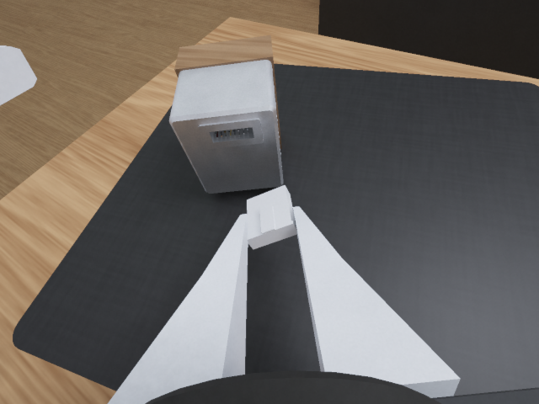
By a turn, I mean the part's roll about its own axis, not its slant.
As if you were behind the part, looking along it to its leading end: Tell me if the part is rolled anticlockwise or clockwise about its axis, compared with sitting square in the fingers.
anticlockwise

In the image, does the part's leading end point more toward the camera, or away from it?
away

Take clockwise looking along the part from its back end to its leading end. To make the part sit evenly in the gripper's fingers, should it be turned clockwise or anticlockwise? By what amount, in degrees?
16 degrees clockwise

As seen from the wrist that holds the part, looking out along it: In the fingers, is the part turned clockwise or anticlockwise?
anticlockwise
